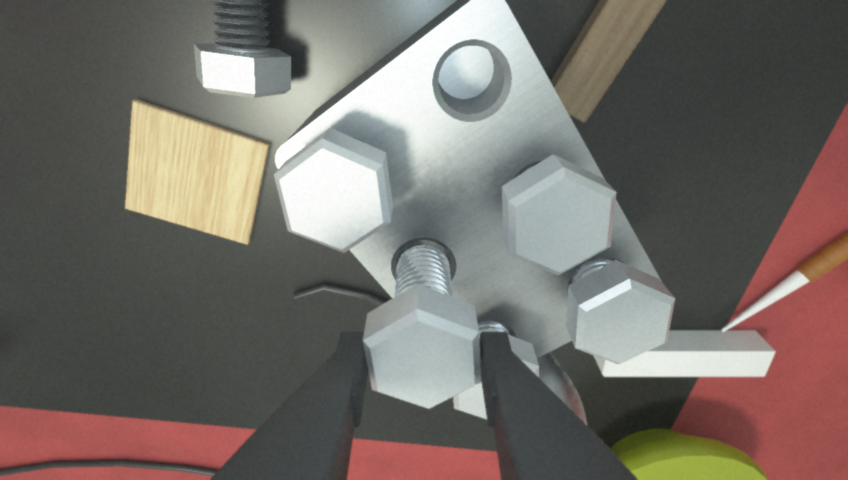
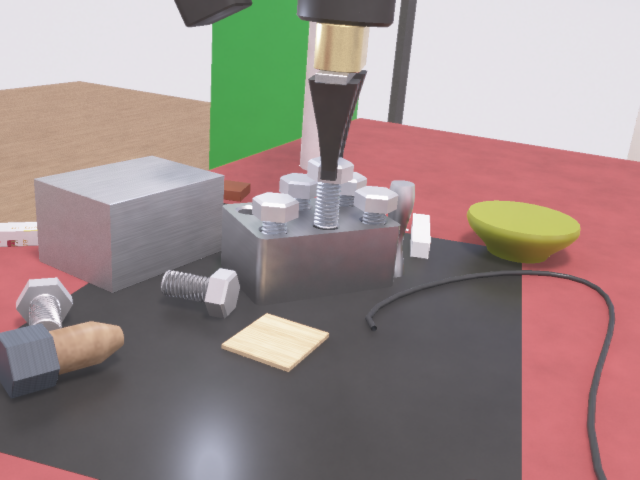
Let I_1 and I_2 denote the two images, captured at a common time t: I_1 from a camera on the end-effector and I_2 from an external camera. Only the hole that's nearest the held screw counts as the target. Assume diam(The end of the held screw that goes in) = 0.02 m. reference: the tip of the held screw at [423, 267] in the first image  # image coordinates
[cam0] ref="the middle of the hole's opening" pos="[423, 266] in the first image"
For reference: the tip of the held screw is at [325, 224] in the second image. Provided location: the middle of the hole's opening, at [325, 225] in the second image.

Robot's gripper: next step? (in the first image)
It's lined up and straight, so guide it straight in.
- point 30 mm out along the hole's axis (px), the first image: [423, 315]
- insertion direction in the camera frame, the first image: [0.00, -0.46, 0.89]
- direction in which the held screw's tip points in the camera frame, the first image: [0.00, -0.46, 0.89]
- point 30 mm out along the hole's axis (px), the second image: [328, 189]
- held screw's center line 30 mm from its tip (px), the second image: [328, 189]
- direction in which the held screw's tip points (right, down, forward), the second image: [-0.08, 0.94, 0.34]
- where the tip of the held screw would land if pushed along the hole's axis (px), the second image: [325, 225]
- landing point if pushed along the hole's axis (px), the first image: [423, 266]
